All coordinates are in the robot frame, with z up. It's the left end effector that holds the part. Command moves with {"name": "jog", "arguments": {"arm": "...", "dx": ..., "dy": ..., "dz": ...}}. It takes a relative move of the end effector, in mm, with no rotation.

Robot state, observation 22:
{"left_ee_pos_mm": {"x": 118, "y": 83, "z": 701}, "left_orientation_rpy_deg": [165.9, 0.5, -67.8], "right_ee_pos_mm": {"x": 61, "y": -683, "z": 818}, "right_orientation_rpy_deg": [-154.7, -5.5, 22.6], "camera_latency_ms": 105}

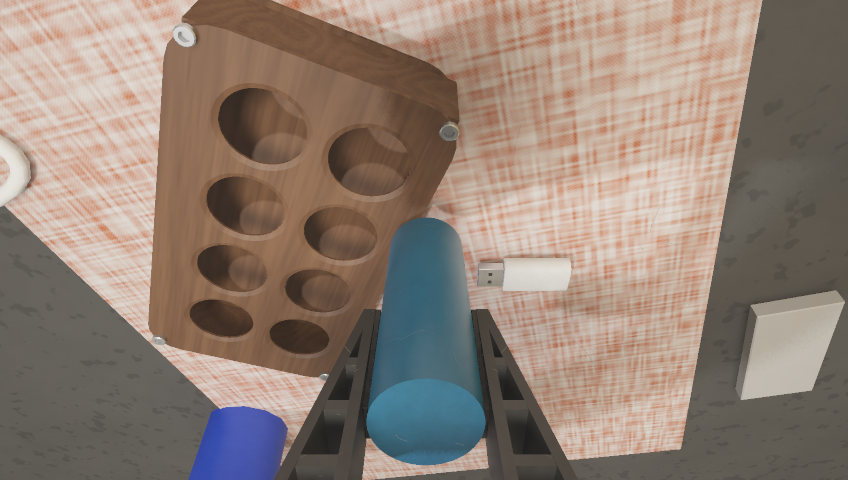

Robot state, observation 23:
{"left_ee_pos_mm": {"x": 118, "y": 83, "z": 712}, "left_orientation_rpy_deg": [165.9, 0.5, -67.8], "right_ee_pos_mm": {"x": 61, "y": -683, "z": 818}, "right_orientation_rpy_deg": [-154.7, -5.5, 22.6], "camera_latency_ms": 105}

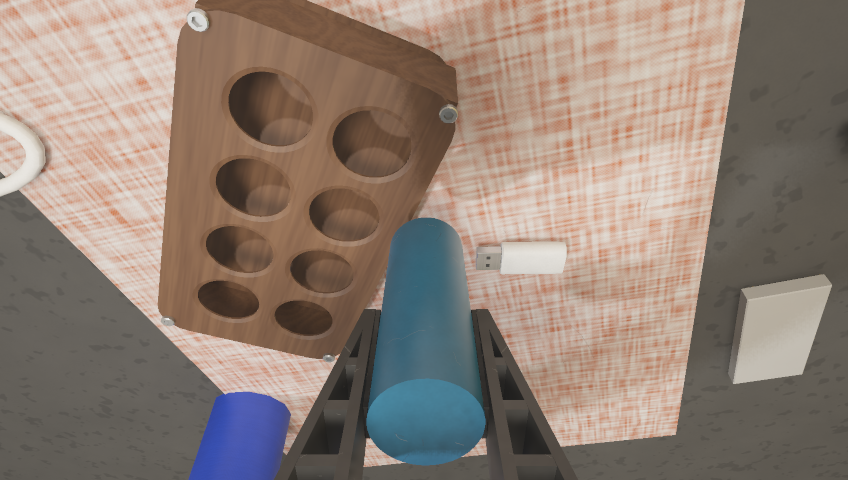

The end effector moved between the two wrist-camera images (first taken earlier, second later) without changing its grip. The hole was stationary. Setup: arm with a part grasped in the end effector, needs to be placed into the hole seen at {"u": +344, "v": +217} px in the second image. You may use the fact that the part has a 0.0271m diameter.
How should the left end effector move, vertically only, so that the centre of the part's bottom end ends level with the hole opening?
{"name": "jog", "arguments": {"arm": "left", "dx": 0, "dy": 0, "dz": -16}}

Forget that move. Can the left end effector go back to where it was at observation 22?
{"name": "jog", "arguments": {"arm": "left", "dx": 0, "dy": 0, "dz": -11}}

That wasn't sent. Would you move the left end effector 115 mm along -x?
{"name": "jog", "arguments": {"arm": "left", "dx": -115, "dy": 0, "dz": 0}}
